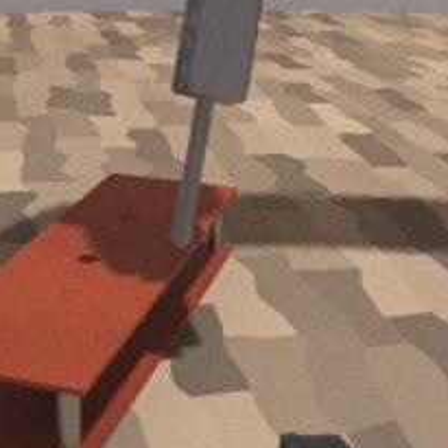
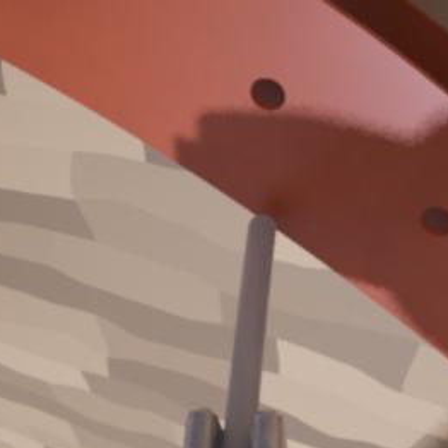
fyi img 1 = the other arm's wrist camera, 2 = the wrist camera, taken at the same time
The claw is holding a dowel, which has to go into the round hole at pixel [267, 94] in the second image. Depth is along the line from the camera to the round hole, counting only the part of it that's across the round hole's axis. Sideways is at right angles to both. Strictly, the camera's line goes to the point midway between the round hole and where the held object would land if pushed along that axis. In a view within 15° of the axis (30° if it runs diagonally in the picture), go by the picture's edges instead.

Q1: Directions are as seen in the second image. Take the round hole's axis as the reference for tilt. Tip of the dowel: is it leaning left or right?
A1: Left.
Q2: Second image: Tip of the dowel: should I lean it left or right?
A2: Right.
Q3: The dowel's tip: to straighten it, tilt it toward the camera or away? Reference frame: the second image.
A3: Away, by 3°.
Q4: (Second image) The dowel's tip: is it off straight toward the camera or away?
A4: Toward, by 3°.
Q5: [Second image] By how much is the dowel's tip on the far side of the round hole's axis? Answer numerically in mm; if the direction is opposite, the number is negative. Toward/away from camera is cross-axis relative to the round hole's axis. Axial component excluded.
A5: 22
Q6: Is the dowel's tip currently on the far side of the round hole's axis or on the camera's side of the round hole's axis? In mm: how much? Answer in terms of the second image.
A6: Far side, 22 mm
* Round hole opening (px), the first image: [87, 258]
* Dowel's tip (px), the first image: [178, 247]
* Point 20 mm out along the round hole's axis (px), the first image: [87, 188]
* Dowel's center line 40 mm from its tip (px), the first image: [204, 104]
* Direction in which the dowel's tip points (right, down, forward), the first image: [-0.18, 0.98, 0.01]
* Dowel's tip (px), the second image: [263, 217]
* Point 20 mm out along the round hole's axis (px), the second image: [212, 153]
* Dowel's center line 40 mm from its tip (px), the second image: [241, 416]
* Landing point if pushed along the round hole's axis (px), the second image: [266, 212]
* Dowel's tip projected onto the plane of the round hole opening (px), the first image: [178, 253]
